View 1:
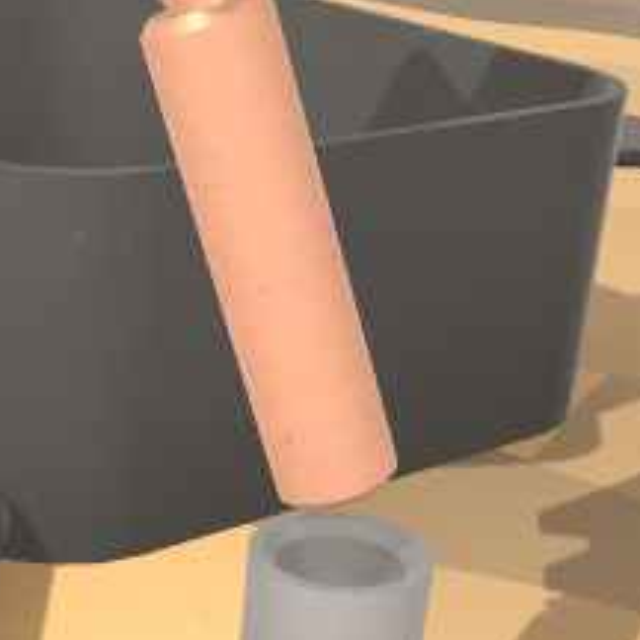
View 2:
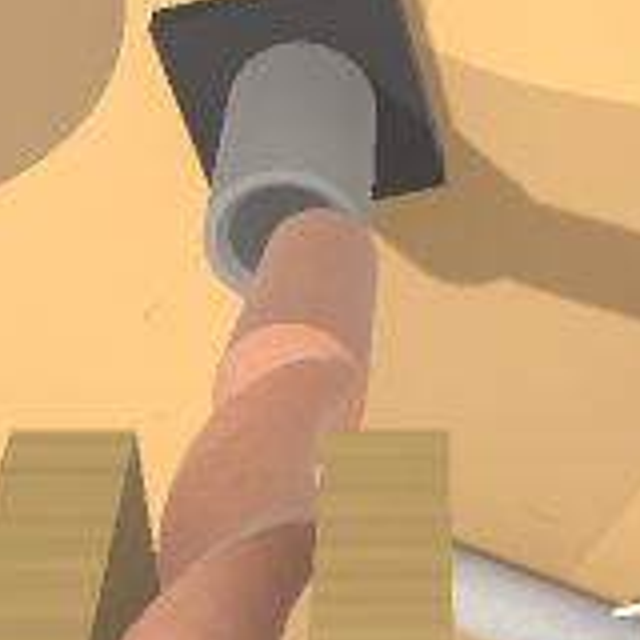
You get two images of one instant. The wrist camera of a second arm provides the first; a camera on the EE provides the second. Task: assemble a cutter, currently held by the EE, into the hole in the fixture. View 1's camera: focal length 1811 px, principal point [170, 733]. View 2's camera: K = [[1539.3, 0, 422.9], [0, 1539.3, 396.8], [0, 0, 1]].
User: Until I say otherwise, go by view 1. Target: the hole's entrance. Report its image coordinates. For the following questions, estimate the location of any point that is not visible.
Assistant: [341, 551]
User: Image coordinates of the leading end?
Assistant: [340, 488]
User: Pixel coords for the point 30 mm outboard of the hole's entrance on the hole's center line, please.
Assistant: [378, 226]
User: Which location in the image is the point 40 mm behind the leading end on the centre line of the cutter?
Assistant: [215, 53]
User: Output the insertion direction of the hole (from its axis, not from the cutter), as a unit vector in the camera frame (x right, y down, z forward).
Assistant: [-0.05, 0.85, 0.52]
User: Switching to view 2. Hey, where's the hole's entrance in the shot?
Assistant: [286, 242]
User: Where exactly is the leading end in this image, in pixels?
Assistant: [322, 262]
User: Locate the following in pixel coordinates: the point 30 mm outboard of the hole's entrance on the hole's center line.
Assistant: [262, 433]
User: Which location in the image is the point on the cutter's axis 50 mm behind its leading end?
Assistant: [281, 429]
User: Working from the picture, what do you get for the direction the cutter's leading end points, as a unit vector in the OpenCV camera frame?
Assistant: [-0.01, -0.32, 0.95]
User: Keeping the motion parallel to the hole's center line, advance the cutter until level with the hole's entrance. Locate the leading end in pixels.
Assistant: [324, 237]
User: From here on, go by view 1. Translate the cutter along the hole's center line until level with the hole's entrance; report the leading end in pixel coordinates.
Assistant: [335, 532]
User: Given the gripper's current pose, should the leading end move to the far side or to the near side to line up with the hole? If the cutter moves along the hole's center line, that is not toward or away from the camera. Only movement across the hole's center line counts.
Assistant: near side
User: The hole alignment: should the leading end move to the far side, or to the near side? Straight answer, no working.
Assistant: near side
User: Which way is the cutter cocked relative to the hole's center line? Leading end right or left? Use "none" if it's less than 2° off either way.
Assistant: right
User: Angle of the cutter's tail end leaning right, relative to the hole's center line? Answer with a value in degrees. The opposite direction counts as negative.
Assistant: -21
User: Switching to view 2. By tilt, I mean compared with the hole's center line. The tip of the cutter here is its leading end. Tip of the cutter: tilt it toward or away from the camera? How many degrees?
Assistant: Toward, 21°
